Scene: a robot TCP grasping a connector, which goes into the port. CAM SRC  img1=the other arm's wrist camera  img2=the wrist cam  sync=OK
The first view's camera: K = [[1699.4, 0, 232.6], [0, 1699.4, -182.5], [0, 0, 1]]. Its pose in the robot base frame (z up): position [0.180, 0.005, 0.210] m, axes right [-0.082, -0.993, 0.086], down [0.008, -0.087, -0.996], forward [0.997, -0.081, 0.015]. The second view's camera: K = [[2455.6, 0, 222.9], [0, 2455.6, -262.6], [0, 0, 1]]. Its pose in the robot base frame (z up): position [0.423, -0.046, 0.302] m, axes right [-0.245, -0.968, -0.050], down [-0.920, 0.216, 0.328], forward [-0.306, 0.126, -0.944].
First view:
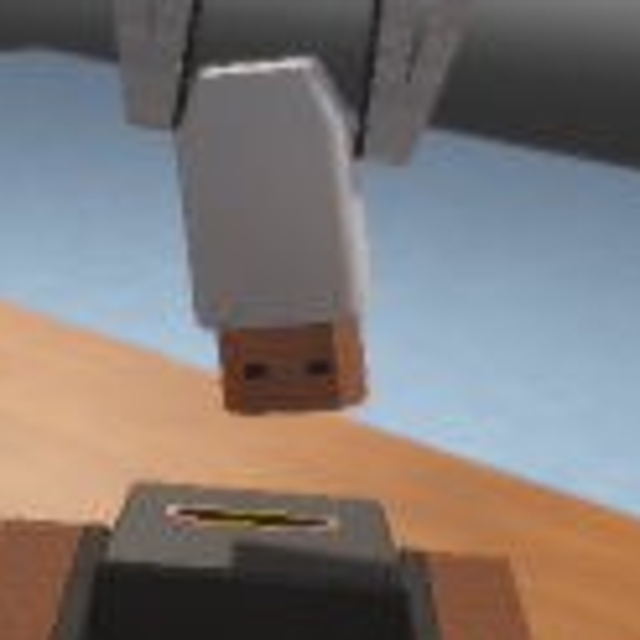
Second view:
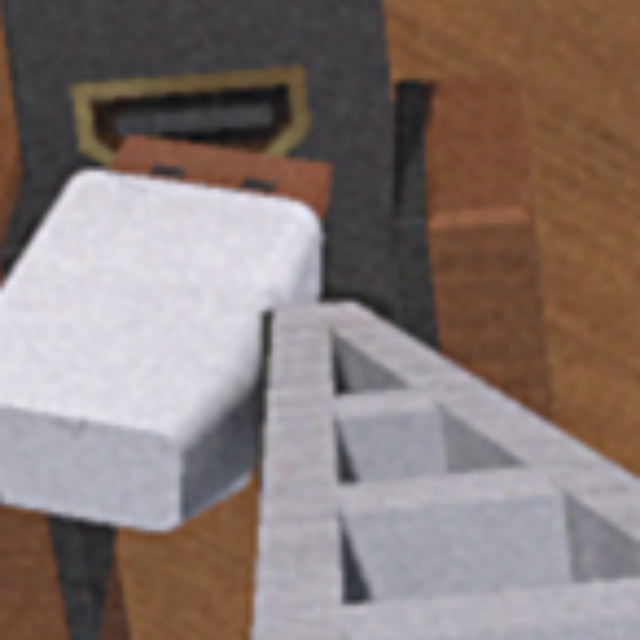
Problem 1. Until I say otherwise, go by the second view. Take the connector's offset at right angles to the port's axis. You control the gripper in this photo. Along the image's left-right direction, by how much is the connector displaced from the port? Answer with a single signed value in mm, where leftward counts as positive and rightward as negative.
-3.5 mm

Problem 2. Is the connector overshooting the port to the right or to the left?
right

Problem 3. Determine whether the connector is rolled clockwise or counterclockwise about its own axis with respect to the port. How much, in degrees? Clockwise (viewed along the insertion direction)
10° clockwise

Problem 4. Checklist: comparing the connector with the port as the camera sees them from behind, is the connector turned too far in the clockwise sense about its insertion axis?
Yes

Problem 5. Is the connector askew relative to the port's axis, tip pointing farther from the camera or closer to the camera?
closer

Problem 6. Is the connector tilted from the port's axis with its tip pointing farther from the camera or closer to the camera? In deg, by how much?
12° closer
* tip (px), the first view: (295, 406)
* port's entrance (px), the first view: (252, 519)
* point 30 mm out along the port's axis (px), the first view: (272, 202)
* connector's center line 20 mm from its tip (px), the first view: (271, 201)
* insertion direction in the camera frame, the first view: [-0.07, 0.98, -0.20]
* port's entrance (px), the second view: (192, 124)
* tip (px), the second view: (228, 177)
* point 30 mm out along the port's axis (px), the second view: (139, 277)
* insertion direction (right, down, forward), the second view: [0.09, -0.15, 0.98]
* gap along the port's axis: 10.7 mm
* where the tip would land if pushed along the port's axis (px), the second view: (242, 128)
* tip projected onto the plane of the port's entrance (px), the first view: (288, 523)

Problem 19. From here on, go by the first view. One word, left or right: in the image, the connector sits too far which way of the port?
right

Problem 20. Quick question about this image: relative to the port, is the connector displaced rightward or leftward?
It's displaced rightward.
